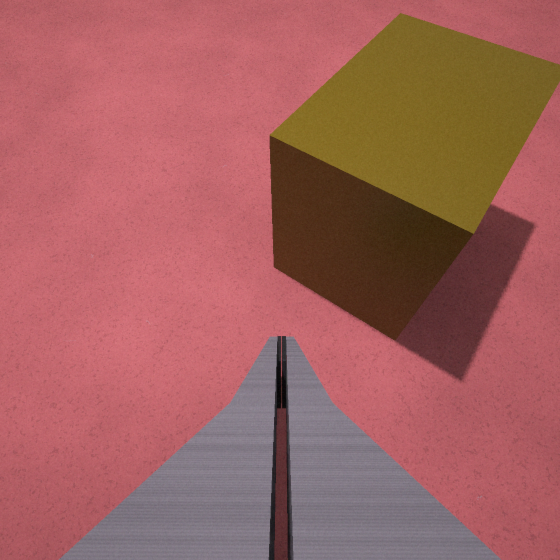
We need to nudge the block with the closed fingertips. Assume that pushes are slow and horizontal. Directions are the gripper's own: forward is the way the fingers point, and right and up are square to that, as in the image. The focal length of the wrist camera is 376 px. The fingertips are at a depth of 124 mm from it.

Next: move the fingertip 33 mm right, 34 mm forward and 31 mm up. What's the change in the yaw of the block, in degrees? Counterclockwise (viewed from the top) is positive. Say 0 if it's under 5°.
0
